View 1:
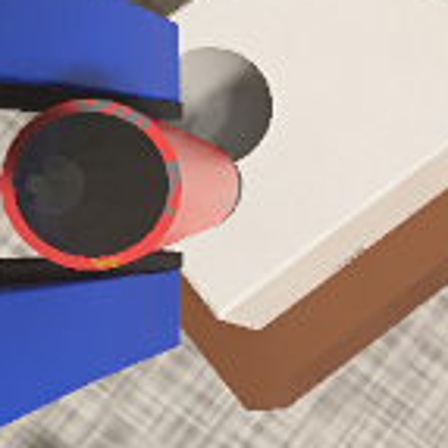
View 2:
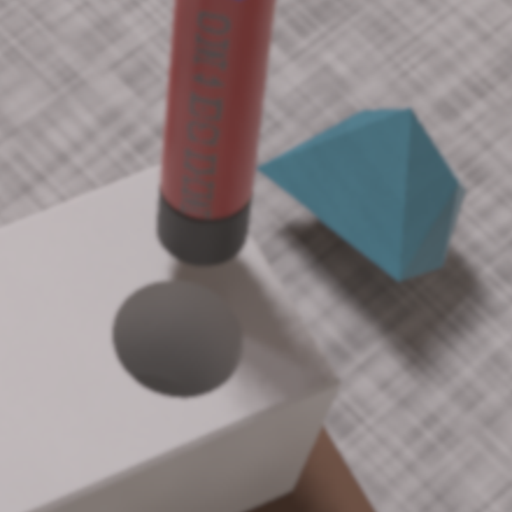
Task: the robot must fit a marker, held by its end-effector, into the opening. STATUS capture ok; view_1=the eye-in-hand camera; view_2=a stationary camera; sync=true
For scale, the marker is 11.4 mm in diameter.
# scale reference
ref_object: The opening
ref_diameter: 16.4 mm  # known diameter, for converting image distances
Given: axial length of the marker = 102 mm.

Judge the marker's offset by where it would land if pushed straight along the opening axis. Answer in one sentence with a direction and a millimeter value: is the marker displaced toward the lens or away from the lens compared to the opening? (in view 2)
It is displaced 11.4 mm away from the lens.
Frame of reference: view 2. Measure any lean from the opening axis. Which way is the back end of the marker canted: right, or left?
It's canted left.
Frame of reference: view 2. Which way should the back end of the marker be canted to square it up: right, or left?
It should be canted right.
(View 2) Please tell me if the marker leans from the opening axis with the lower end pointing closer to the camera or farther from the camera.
closer
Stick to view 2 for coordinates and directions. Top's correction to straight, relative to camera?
8° toward the camera.
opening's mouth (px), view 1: (209, 107)
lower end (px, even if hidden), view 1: (195, 185)
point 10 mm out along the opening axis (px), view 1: (193, 90)
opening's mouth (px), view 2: (177, 338)
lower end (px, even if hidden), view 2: (201, 235)
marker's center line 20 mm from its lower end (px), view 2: (212, 128)
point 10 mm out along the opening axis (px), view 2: (190, 300)
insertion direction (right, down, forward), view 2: [-0.08, 0.50, 0.86]
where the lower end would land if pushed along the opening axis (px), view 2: (193, 259)
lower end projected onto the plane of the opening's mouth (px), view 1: (205, 192)
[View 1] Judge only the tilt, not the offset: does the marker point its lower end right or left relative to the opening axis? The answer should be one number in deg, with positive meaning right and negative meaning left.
-7
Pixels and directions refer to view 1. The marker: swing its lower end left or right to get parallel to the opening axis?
right
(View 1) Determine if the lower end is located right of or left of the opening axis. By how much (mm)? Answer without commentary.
0.1 mm left
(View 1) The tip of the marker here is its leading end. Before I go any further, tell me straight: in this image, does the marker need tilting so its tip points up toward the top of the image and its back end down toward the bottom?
No
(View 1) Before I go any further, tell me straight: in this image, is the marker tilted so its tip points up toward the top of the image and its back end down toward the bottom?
Yes
